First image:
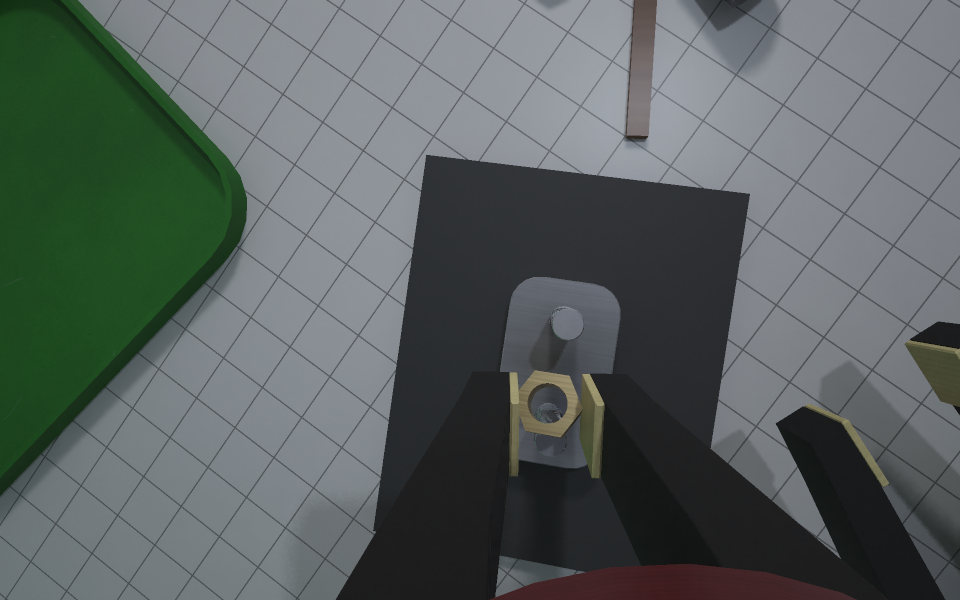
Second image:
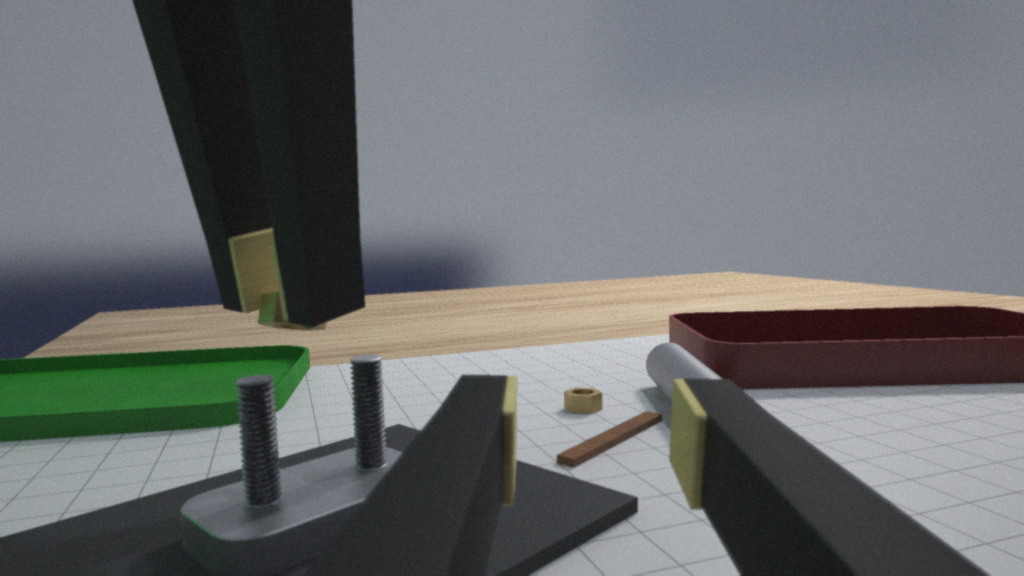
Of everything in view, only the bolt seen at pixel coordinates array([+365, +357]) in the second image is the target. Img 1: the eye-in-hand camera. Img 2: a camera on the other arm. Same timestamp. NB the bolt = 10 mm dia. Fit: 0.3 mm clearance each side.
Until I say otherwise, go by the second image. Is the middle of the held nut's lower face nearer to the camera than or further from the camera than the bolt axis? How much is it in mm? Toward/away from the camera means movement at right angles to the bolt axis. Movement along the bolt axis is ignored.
9.5 mm nearer
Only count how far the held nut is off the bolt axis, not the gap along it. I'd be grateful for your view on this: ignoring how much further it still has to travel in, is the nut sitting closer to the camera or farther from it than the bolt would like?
closer
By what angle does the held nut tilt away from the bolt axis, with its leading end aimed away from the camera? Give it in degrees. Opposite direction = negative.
-14
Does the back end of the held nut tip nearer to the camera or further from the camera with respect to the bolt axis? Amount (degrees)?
14° further
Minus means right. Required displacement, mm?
-20.6 mm
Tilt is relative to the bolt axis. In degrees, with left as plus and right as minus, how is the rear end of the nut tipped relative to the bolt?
-9°
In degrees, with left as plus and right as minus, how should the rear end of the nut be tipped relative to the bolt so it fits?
+9°
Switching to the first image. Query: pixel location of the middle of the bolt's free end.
(568, 324)
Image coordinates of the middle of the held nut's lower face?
(549, 405)
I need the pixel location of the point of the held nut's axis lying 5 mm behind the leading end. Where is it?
(548, 404)
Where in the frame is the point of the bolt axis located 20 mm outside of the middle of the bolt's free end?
(572, 328)
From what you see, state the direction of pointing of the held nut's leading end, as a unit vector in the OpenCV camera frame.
[0.19, 0.26, 0.95]
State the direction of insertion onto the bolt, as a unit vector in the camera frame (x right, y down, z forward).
[0.10, -0.01, 0.99]
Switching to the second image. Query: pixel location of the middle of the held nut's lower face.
(292, 327)
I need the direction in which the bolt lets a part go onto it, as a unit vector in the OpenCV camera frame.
[0.03, 0.99, 0.10]
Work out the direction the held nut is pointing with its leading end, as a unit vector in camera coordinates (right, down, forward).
[-0.05, 0.98, -0.18]
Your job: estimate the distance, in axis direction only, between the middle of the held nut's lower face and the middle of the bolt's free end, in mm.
12.1
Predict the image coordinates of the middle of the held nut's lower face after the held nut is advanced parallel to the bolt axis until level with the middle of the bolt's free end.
(294, 369)
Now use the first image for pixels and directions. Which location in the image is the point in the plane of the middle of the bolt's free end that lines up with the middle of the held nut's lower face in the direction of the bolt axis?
(549, 397)
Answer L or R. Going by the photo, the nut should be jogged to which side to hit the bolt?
R
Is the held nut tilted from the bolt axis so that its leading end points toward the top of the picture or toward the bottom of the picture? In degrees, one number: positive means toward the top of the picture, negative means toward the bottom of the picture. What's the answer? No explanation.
-16
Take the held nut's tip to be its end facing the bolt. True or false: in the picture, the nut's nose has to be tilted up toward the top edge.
True
